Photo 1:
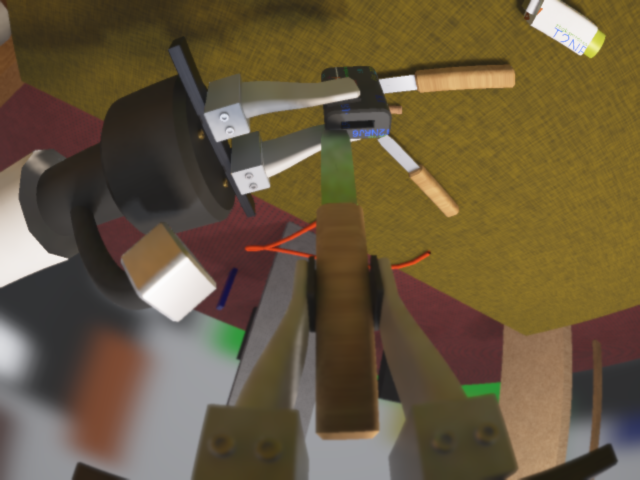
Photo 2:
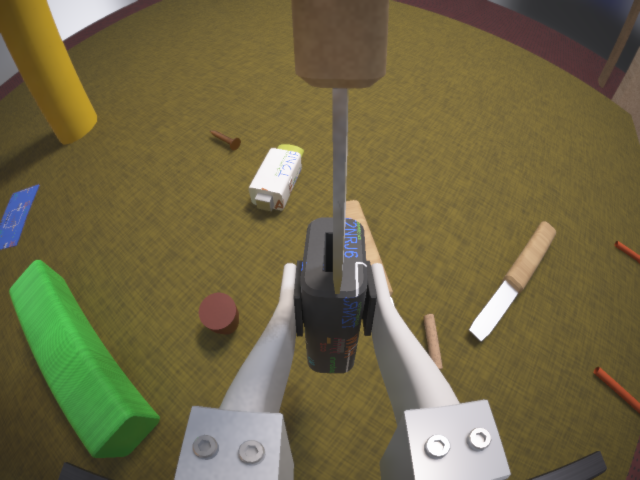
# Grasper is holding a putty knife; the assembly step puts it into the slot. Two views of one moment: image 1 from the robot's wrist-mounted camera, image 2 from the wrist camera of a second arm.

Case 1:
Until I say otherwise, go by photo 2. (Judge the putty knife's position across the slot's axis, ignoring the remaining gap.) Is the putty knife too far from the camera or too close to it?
Too close to the camera, by 11.2 mm.
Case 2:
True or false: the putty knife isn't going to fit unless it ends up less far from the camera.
False
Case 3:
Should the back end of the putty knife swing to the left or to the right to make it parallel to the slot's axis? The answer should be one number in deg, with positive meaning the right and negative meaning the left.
0.9
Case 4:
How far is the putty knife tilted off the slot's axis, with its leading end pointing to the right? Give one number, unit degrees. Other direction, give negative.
0.9
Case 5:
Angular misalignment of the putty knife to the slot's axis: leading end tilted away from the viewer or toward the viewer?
Away
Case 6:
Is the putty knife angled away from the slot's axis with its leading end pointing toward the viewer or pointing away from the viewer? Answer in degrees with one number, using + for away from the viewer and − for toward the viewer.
1.6
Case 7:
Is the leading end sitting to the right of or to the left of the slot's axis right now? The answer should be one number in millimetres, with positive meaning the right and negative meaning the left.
2.0
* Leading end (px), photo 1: (335, 130)
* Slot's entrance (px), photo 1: (357, 124)
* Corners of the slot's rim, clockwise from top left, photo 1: (341, 121), (374, 120), (373, 127), (341, 129)
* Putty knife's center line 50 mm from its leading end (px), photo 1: (339, 209)
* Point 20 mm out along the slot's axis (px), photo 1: (362, 151)
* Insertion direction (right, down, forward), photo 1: [-0.03, -0.83, 0.55]
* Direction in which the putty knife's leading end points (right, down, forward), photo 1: [0.00, -0.83, 0.56]
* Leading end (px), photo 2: (338, 277)
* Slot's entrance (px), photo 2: (332, 250)
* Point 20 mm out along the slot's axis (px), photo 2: (333, 193)
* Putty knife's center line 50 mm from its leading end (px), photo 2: (341, 83)
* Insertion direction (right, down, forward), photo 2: [0.01, 0.74, 0.67]
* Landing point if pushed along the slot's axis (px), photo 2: (338, 280)
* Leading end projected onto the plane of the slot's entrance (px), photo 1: (334, 129)
